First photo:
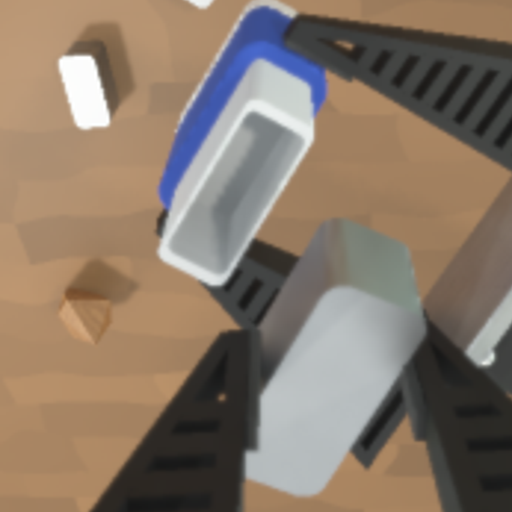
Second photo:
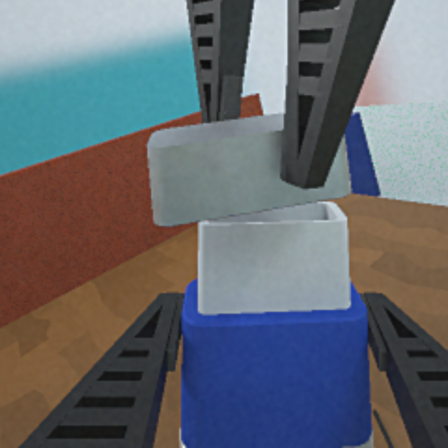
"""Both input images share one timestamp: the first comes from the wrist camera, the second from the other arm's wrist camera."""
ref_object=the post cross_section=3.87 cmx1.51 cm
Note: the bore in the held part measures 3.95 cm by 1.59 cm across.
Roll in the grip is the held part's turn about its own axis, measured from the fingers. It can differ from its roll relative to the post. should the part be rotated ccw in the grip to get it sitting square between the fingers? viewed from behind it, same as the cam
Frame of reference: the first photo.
yes
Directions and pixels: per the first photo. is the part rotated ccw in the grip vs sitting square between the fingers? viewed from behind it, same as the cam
no
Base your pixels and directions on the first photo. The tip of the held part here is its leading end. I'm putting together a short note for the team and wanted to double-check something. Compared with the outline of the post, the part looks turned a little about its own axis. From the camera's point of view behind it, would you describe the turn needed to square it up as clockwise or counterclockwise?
Clockwise
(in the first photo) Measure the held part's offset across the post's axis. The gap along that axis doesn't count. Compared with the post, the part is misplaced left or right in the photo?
Right
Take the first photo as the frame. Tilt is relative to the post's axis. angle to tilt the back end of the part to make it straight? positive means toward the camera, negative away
+7°
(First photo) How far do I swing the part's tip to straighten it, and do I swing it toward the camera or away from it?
7°, away from the camera
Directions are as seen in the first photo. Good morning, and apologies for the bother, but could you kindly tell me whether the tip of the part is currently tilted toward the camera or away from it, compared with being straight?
Toward
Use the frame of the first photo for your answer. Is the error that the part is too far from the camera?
Yes
